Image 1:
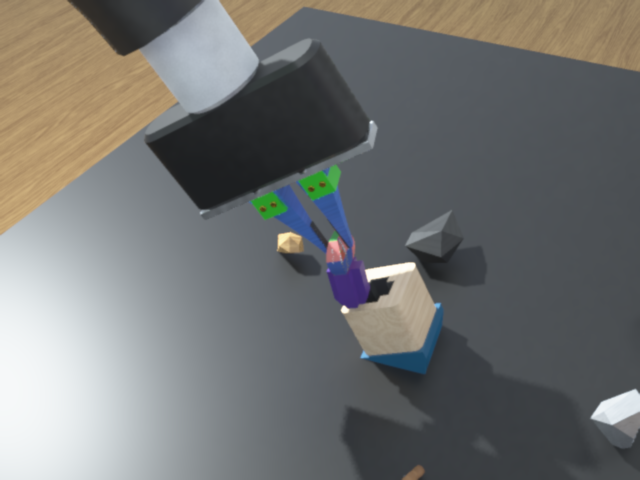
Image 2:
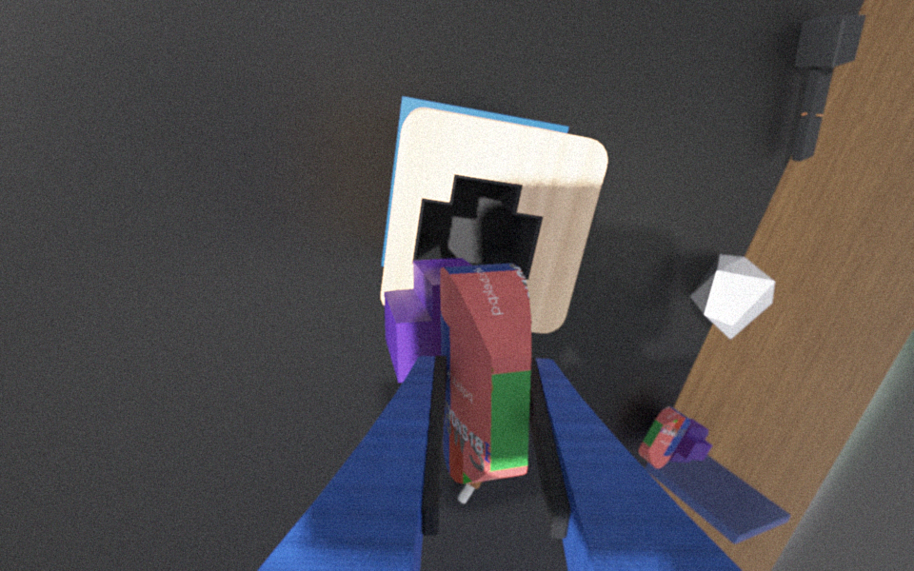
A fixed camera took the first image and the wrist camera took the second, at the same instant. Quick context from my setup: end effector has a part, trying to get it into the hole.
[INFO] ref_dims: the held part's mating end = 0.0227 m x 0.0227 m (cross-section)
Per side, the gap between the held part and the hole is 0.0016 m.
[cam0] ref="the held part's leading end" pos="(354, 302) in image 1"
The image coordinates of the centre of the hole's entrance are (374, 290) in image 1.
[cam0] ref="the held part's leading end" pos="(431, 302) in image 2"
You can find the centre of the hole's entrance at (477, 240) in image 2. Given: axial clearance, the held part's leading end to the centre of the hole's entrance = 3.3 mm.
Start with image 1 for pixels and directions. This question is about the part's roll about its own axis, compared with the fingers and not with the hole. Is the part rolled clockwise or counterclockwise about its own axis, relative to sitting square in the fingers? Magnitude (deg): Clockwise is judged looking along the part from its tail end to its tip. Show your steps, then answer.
Across its tip, its midline runs from (344, 303) to (366, 301)
Square in the fingers, that would run from (344, 303) to (365, 301)
So it's rolled about 1° counterclockwise
Answer: 1° counterclockwise

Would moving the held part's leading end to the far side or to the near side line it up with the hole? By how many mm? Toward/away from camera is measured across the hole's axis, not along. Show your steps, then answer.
Image 1: tip at (354, 302), hole at (374, 290)
Image 2: tip at (431, 302), hole at (477, 240)
Let g be the gap along the axis, d the offset away from image 1's camera, and s the offset to the right in image 1
s ≈ -15.1 mm
In image 1 it looks -1.2 mm out along the axis: 0.86 g + 0.52 d + 0.01 s = -1.2
In image 2 it looks 8.6 mm out along the axis: 0.29 g - 0.96 d - 0.03 s = 8.6
Solving: g = 3.3 mm, d = -7.5 mm
Answer: 7.5 mm to the far side

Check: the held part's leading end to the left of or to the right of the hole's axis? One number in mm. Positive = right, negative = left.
-15.1

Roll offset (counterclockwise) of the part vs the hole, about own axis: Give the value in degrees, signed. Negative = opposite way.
9

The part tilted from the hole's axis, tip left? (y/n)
yes

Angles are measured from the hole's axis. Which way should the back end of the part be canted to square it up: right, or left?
It should be canted left.

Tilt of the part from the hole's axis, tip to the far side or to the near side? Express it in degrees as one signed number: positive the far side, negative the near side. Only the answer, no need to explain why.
-2
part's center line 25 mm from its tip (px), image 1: (345, 270)
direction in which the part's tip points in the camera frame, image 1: [0.26, 0.88, 0.40]
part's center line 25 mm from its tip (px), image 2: (459, 340)
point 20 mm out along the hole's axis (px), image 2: (489, 269)
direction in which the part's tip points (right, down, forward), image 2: [-0.24, -0.24, 0.94]
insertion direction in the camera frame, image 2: [-0.08, -0.35, 0.93]
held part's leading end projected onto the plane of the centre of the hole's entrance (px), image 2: (431, 296)
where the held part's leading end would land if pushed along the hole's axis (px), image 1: (357, 306)
